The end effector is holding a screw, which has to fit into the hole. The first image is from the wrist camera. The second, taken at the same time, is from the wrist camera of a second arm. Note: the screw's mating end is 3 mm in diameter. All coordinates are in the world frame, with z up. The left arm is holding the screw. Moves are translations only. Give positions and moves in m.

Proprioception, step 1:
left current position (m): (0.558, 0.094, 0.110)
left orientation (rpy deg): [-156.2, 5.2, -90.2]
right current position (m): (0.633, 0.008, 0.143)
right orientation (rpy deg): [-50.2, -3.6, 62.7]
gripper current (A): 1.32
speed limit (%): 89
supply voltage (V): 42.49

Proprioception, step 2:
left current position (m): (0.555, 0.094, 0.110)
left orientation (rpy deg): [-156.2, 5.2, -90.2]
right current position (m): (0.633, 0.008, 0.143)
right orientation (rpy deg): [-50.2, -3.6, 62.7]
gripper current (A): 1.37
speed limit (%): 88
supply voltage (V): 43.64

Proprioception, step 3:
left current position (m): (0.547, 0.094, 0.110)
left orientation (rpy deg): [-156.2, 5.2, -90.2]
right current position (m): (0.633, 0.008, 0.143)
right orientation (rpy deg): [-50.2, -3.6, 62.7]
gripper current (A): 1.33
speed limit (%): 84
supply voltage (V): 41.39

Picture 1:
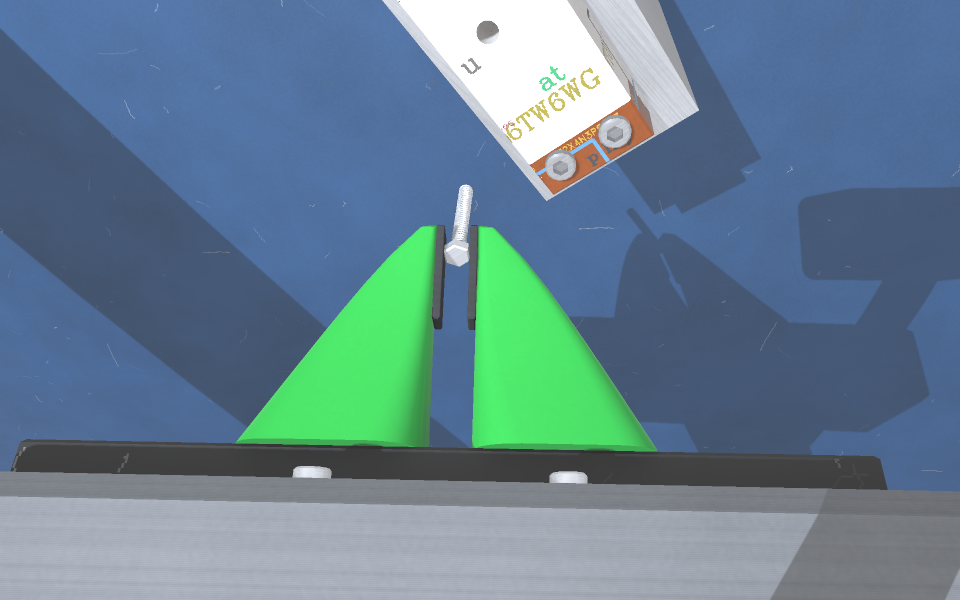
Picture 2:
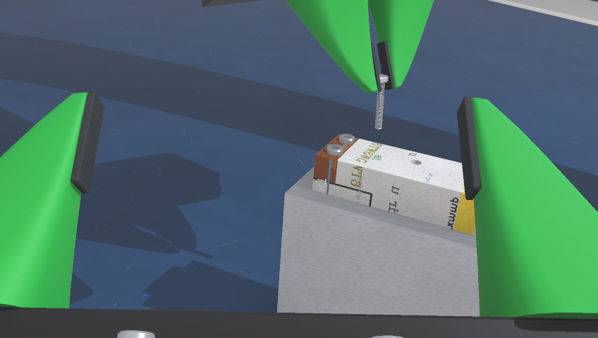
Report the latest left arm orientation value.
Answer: [-156.2, 5.2, -90.2]

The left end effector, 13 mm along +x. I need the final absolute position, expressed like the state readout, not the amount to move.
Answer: (0.560, 0.094, 0.110)
